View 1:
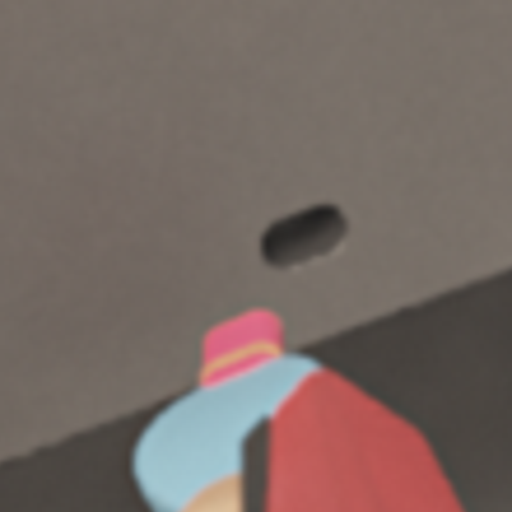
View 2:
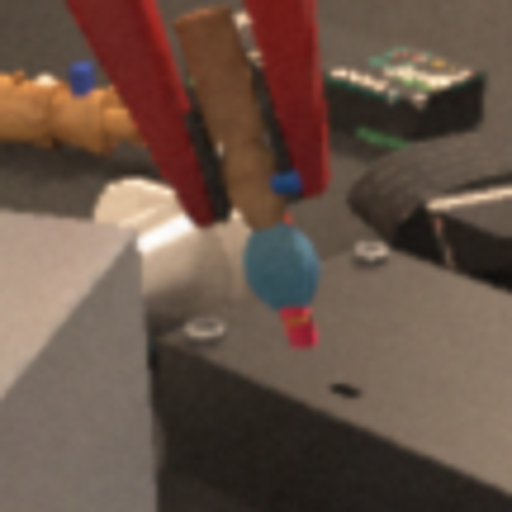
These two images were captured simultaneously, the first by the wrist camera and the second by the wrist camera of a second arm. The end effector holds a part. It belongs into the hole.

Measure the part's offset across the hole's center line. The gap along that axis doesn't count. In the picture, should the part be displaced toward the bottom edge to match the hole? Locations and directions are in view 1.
No
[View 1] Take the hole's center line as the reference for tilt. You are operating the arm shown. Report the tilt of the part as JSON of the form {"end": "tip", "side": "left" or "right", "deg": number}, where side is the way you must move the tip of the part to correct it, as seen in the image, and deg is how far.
{"end": "tip", "side": "left", "deg": 18}
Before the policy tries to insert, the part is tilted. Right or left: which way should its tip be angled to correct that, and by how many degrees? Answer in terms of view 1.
Left, 18 degrees
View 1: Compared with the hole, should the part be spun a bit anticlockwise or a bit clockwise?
clockwise
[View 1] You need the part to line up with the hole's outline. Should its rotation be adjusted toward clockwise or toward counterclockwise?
It should be adjusted toward clockwise.
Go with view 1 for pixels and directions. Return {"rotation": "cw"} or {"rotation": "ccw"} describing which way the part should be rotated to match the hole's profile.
{"rotation": "cw"}
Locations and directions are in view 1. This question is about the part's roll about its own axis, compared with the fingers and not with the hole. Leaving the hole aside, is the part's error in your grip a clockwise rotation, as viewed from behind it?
Yes
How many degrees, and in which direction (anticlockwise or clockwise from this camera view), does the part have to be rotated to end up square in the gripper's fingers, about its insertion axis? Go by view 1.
27°, anticlockwise
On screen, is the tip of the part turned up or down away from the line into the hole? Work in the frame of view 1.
up
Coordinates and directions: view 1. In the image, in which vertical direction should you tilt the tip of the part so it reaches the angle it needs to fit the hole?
Down
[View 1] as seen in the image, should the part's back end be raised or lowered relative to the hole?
it should be raised.
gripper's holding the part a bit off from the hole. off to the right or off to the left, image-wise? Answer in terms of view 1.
to the left
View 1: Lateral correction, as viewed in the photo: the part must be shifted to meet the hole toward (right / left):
Right
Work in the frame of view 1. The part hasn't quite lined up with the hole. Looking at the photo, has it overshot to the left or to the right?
It has overshot to the left.
